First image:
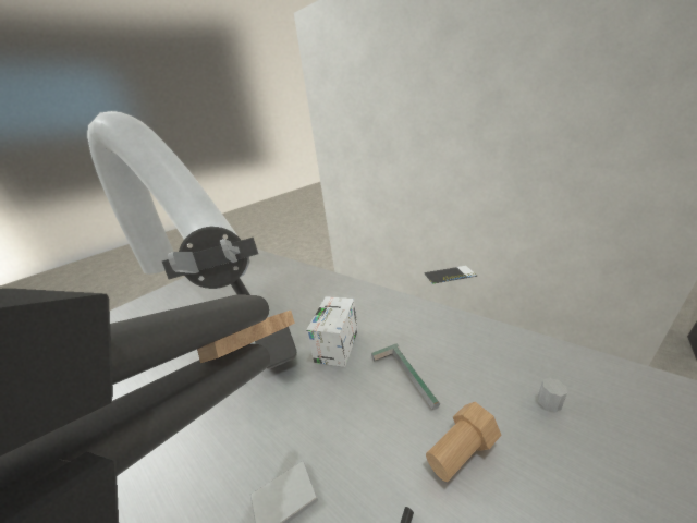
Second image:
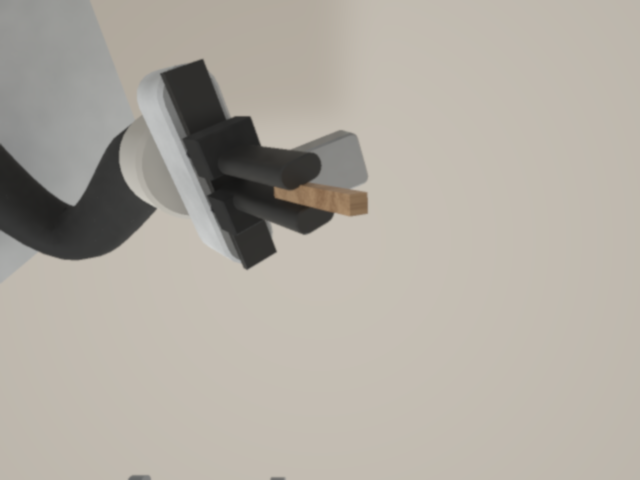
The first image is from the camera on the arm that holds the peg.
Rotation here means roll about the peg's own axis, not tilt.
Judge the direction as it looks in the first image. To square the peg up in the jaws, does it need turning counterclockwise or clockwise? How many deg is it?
clockwise, 19 degrees
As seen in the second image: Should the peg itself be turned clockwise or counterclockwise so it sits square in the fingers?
counterclockwise
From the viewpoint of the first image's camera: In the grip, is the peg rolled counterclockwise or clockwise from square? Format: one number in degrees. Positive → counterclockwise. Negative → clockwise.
19
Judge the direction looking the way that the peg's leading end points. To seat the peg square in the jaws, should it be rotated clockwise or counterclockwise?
clockwise
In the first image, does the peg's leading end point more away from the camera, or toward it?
away
